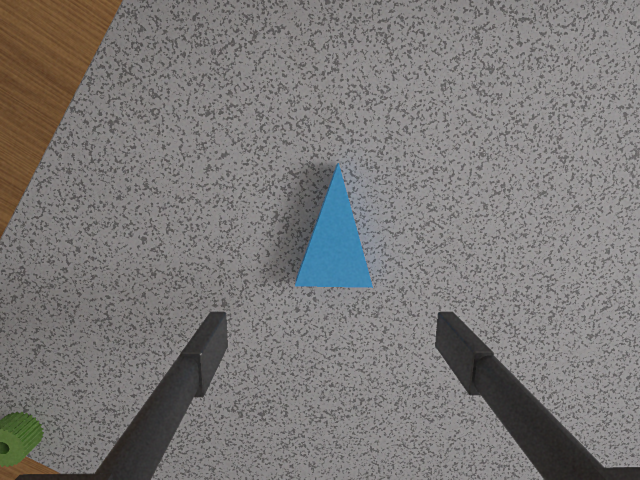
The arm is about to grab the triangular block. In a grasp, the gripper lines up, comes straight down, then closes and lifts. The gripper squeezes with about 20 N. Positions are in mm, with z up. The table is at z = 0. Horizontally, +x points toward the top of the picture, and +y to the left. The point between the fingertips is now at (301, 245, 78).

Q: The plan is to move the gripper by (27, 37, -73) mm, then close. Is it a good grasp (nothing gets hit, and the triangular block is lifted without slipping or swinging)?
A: No.
